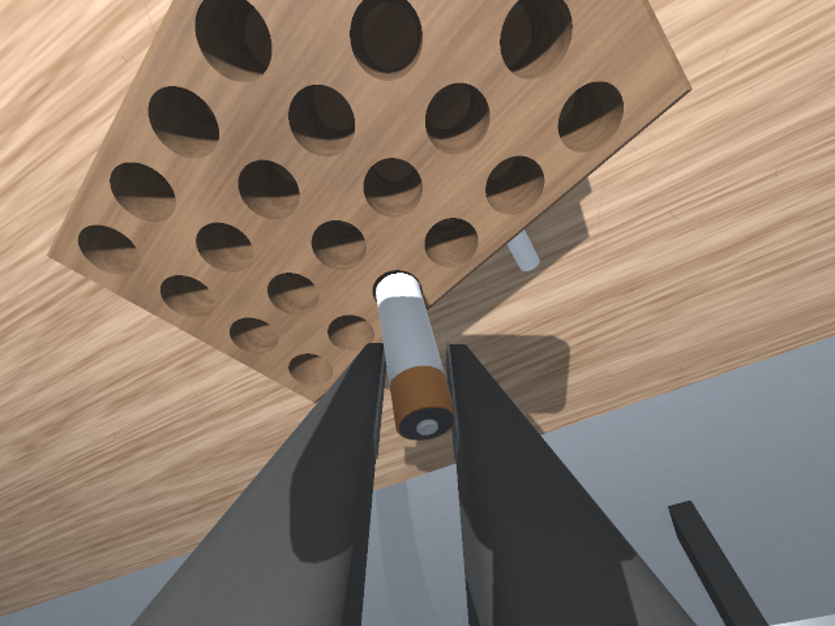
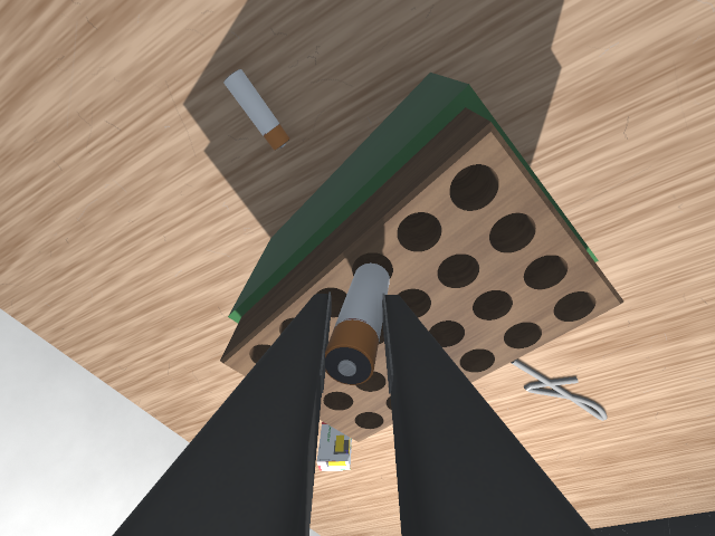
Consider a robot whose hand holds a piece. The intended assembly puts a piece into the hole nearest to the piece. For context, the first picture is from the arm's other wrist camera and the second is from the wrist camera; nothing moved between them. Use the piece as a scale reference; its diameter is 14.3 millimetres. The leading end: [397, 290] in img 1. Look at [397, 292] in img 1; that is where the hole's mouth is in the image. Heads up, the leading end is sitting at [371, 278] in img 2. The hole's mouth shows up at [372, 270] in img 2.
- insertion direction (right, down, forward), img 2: [0.03, -0.54, 0.84]
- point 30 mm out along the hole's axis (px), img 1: [396, 352]
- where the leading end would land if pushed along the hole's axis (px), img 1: [397, 286]
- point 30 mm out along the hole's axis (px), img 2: [372, 320]
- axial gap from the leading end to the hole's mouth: 2.7 mm
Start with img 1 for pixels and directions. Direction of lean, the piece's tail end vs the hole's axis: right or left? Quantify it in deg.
right, 8°
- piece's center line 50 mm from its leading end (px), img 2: [347, 366]
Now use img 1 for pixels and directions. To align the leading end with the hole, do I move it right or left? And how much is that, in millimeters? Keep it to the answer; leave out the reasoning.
left, 0.1 mm
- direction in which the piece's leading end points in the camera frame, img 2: [0.17, -0.45, 0.88]
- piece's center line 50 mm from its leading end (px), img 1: [426, 424]
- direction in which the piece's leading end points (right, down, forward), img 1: [-0.17, -0.66, 0.73]
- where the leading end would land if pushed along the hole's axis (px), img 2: [371, 275]
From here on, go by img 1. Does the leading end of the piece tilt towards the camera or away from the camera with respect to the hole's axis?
towards
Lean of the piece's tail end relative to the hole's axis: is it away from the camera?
yes
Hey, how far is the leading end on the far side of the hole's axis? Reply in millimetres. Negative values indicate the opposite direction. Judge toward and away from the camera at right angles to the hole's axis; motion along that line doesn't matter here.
-2.3
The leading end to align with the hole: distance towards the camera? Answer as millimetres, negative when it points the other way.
-2.3
